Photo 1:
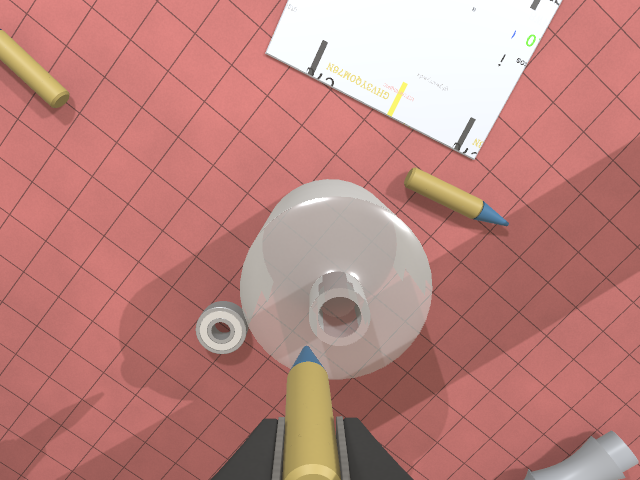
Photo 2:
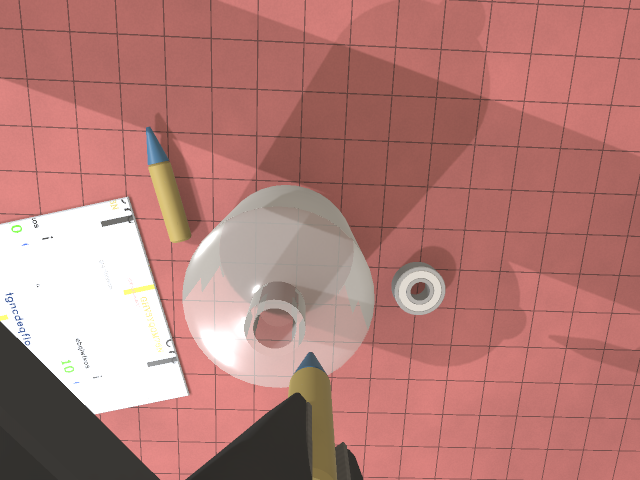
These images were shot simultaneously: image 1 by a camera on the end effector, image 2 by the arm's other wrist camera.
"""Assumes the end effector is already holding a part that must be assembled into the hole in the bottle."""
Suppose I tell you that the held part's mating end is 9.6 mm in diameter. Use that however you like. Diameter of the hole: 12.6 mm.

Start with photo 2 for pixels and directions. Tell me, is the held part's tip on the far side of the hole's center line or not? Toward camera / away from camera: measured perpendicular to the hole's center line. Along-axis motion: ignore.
yes
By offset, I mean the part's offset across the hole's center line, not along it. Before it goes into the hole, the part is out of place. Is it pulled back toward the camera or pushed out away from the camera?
Pushed out
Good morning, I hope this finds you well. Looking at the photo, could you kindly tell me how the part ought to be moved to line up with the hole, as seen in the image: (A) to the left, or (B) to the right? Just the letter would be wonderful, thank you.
A
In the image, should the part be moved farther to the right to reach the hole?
No
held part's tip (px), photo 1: (306, 348)
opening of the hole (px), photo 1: (339, 317)
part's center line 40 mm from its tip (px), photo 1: (310, 444)
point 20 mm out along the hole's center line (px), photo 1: (344, 348)
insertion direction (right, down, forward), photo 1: [0.00, -0.23, 0.97]
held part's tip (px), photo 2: (310, 355)
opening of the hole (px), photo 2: (274, 328)
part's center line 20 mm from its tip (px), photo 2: (309, 393)
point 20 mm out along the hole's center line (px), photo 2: (269, 361)
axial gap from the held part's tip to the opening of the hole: 8.6 mm
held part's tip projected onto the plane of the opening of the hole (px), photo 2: (310, 341)
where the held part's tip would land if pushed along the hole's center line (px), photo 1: (306, 335)
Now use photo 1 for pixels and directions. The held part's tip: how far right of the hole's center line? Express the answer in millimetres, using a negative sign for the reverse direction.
-9.8
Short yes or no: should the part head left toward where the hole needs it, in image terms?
No
